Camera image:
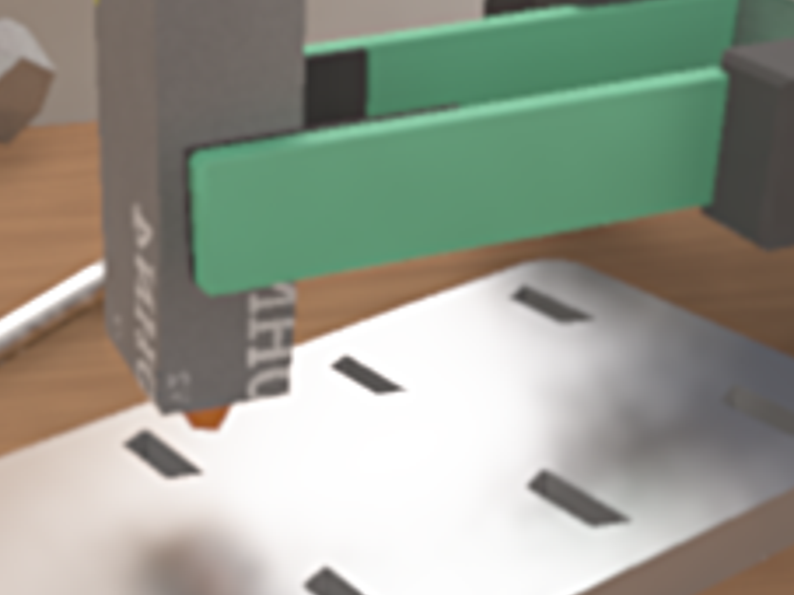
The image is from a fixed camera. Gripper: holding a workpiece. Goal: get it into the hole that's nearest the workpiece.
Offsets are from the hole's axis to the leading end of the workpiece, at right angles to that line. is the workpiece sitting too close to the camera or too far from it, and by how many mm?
too close to the camera, 8.6 mm
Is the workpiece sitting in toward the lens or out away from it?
in
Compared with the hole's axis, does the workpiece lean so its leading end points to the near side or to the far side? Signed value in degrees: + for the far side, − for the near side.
-1
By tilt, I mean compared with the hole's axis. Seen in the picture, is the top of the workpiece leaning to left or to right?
right
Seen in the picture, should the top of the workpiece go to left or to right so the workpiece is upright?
left
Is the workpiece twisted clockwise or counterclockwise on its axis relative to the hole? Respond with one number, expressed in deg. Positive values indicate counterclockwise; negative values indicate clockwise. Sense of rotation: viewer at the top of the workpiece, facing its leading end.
-14
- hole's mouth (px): (159, 455)
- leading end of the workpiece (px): (195, 414)
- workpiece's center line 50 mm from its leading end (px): (194, 34)
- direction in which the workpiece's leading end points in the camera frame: [0.00, 0.82, 0.57]
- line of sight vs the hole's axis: 60 degrees
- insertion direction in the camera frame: [0.08, 0.80, 0.59]
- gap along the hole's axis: 10.9 mm
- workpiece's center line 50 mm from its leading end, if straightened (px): (161, 39)
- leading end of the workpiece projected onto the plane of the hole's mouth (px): (201, 483)
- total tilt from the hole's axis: 5 degrees
